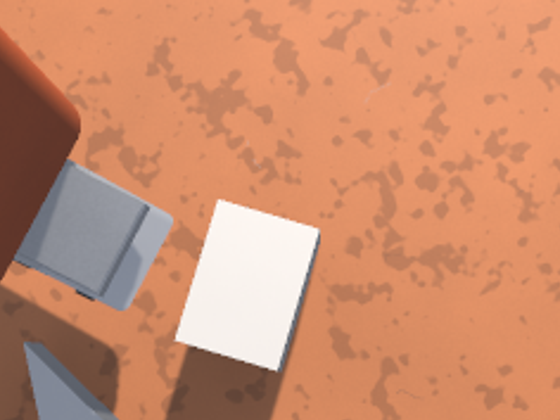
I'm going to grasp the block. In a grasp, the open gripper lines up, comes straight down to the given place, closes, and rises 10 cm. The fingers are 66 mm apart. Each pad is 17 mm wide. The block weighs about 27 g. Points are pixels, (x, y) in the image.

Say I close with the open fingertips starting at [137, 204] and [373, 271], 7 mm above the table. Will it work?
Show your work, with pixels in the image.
Way in: clear.
The fingers overlap it by 24 mm from their tips.
Width at the pads: 26 mm
Once gripped, the pads press on it head-on.
Weight: about 27 g
Center of mass: [251, 288], 15 mm horizontally from the middle of where it's gripped
The pads can hold that.
Answer: Yes.
